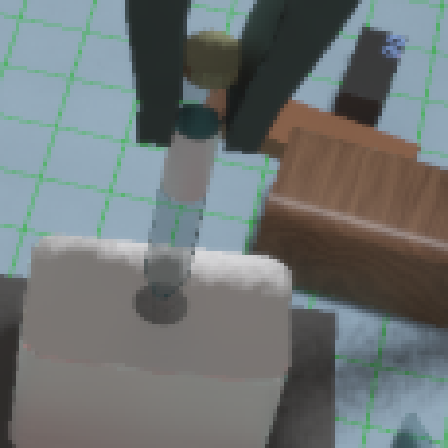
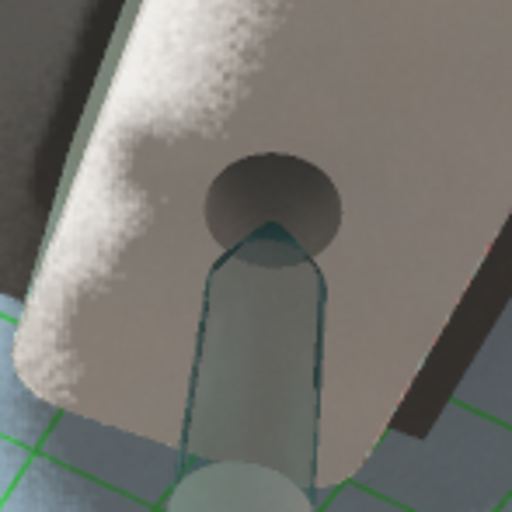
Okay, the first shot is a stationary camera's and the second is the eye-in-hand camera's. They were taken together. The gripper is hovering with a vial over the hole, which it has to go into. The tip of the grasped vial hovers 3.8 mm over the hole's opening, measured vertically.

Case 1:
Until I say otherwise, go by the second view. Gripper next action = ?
It's lined up and straight, so slide it straight in.
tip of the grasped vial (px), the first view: [160, 296]
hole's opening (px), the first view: [160, 303]
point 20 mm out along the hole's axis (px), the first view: [170, 259]
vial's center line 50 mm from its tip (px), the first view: [185, 178]
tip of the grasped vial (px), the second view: [272, 233]
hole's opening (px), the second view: [272, 211]
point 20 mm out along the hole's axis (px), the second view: [262, 312]
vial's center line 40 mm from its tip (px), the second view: [246, 462]
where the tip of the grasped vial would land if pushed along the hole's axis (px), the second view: [273, 215]
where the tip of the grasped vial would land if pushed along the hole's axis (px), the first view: [159, 304]
